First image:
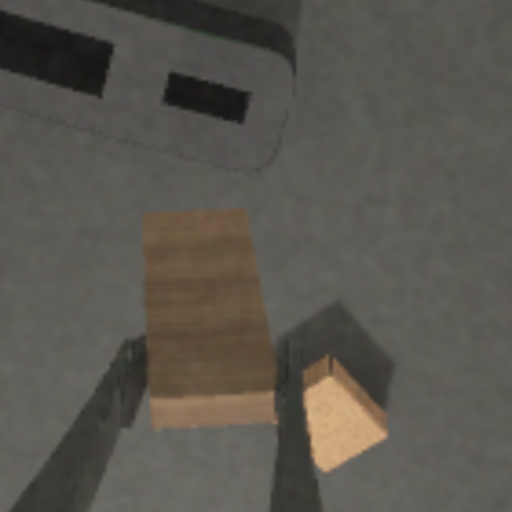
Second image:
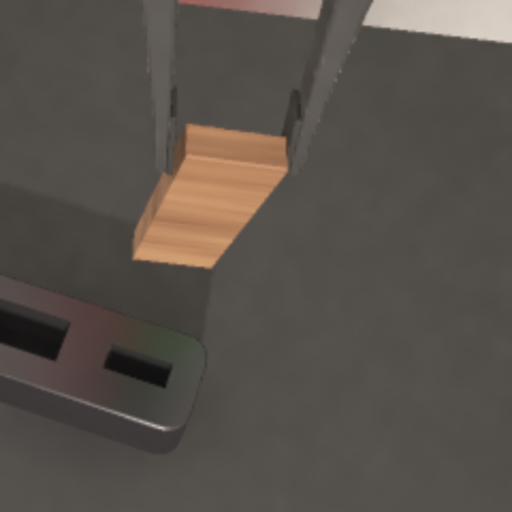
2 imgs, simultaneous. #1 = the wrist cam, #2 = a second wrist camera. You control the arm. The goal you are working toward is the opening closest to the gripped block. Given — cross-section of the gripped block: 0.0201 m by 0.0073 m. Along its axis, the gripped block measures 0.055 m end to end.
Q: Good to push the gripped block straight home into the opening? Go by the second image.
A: No. Swing the gripped block's tail end 8° left and 6° away from the camera, pivoting on its tip. Roll it 16° clockwise, as seen from its tail end. Move the gripped block 2 mm left and 1 mm towards the camera. Then guide it straight in.
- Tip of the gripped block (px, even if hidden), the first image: (194, 225)
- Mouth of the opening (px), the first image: (206, 98)
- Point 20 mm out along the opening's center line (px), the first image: (201, 124)
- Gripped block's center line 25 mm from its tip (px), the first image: (203, 300)
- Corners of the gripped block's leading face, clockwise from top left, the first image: (144, 213), (243, 209), (244, 236), (146, 240)
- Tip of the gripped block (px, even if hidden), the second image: (172, 250)
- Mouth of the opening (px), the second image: (138, 365)
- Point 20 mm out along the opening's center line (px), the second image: (143, 342)
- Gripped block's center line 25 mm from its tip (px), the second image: (197, 210)
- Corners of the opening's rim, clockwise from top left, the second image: (111, 343), (173, 364), (165, 388), (102, 367)
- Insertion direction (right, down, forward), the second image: [-0.04, 0.45, 0.89]
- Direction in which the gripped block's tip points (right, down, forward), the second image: [-0.15, 0.32, 0.94]
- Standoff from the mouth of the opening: 78 mm
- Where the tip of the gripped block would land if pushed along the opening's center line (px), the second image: (145, 365)
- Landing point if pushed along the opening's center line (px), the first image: (216, 97)
